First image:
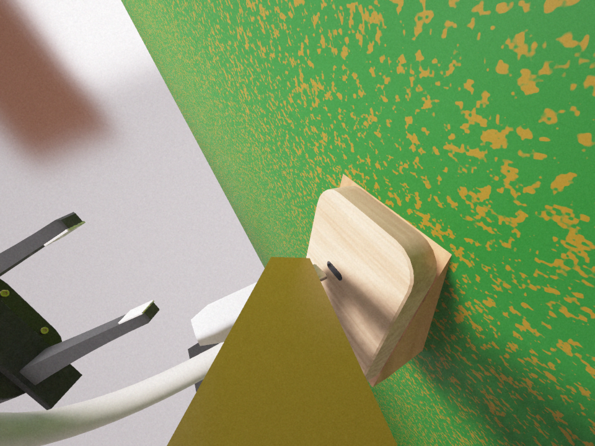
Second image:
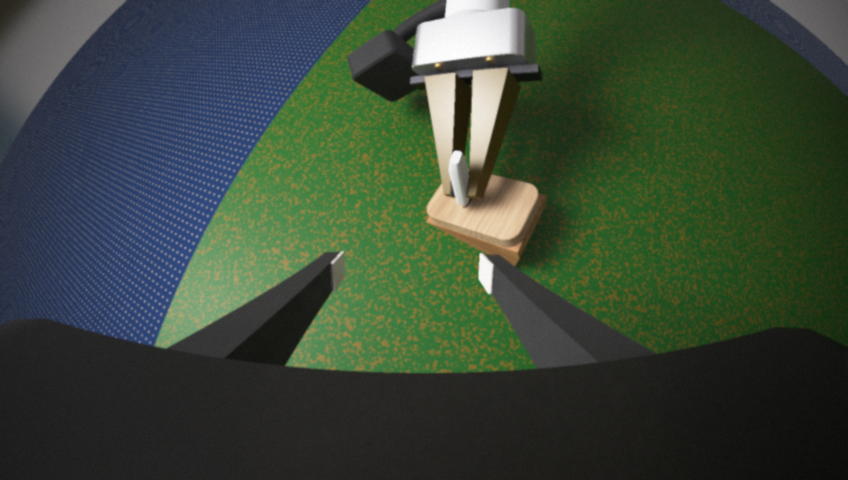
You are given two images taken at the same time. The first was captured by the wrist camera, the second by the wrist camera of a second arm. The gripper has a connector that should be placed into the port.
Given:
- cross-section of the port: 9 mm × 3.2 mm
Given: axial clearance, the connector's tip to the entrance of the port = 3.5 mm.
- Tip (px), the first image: (321, 270)
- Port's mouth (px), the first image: (334, 270)
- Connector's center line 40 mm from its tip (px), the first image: (211, 324)
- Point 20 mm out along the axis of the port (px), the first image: (284, 288)
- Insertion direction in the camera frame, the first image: [0.86, -0.20, 0.47]
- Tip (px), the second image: (465, 203)
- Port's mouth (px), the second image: (467, 202)
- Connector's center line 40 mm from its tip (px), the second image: (457, 162)
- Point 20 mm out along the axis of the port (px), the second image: (458, 183)
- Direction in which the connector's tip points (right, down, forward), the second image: [0.21, 0.46, 0.86]
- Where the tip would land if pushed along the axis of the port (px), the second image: (467, 206)
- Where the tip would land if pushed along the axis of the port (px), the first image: (329, 268)
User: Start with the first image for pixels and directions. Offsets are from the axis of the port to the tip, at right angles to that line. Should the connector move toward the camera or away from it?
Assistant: toward
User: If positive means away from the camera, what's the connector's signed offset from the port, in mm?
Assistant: +2.7 mm
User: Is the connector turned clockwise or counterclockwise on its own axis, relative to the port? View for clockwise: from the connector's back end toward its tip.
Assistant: Counterclockwise
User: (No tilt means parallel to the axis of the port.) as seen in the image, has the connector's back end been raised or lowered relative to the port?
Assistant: it's been lowered.
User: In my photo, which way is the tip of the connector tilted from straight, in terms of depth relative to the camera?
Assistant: Toward the camera
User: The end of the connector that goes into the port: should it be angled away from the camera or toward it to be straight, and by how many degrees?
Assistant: Away from the camera, 8.5°
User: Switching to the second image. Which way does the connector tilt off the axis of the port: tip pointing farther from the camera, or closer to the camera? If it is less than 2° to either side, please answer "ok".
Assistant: Farther
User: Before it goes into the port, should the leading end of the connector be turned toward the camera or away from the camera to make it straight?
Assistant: toward
